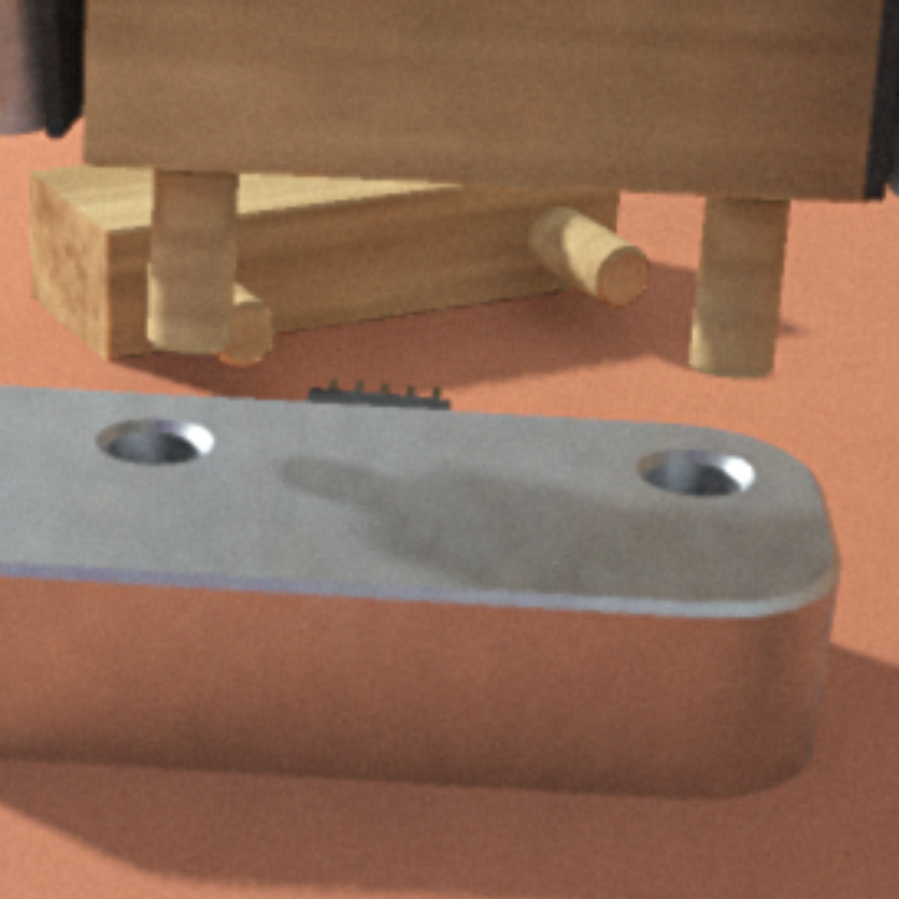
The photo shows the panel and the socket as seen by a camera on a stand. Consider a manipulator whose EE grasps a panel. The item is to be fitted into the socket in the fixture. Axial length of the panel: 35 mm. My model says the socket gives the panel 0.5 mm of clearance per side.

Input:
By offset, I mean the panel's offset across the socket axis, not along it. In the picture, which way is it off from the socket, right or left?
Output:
right

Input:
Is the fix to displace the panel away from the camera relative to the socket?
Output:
No

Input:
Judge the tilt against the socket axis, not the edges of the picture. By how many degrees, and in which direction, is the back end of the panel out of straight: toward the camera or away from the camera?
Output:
12°, away from the camera

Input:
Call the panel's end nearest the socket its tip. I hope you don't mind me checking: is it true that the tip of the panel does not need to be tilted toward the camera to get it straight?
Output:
Yes
